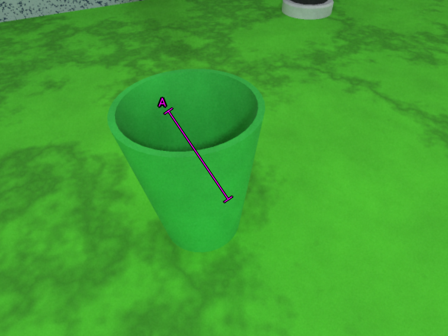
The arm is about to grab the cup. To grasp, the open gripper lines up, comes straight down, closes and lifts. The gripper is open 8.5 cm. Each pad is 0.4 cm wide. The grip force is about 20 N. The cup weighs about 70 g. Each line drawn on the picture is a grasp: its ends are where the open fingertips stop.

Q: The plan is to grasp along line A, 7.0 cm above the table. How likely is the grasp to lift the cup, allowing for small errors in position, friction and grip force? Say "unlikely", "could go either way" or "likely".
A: likely
